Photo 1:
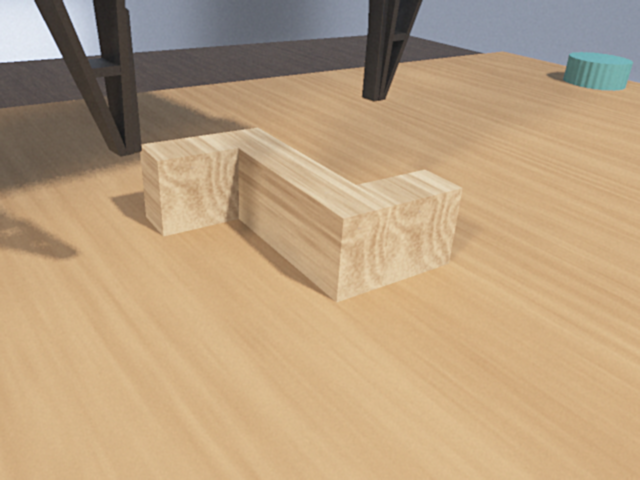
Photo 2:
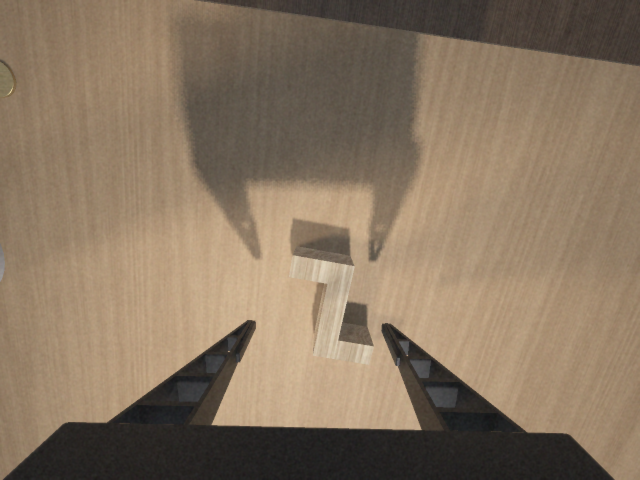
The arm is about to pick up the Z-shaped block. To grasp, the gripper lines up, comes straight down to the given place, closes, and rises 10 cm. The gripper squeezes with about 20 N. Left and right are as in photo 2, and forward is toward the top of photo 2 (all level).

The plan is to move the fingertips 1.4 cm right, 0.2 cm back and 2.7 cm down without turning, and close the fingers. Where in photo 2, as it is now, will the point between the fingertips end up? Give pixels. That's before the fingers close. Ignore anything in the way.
[337, 308]

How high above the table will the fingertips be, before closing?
1.7 cm

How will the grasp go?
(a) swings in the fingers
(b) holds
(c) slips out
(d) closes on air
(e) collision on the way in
b

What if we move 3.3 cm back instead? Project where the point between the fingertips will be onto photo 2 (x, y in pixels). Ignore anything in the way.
[318, 367]

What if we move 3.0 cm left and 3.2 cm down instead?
[282, 303]

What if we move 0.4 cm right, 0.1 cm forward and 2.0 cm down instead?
[323, 309]
